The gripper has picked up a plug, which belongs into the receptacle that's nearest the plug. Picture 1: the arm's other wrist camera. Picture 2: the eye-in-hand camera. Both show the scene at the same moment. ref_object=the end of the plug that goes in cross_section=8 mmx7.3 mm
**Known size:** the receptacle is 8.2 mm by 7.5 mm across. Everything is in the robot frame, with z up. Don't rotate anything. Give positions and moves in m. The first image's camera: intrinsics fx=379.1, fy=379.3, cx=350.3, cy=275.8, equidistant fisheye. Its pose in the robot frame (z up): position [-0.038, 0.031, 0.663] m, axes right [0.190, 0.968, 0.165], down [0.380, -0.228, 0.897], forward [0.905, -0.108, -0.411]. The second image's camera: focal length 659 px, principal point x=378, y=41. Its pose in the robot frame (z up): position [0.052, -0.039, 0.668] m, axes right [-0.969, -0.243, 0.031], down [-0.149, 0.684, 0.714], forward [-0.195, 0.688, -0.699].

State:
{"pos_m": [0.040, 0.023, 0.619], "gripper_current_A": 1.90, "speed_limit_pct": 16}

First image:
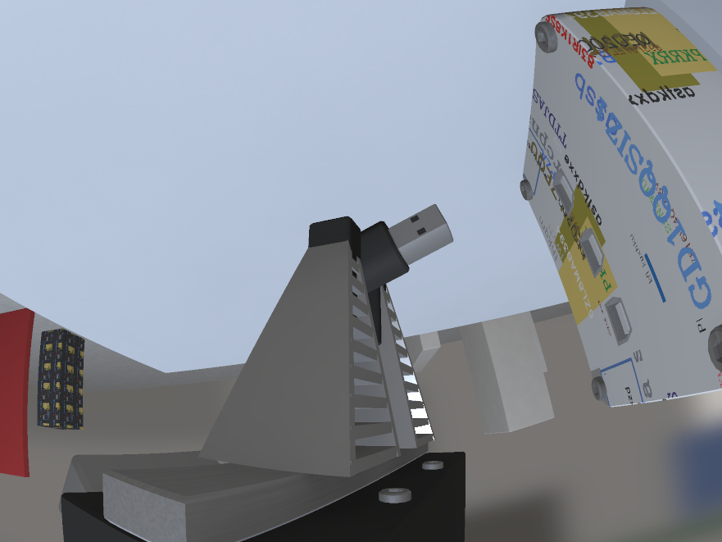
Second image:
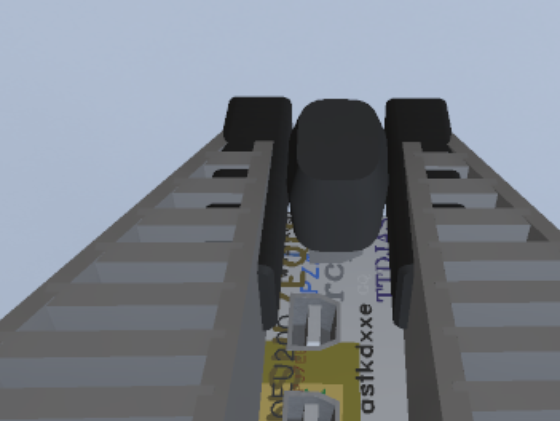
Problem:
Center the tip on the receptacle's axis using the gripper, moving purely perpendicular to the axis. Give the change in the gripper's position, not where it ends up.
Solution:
[0.001, 0.000, 0.000]
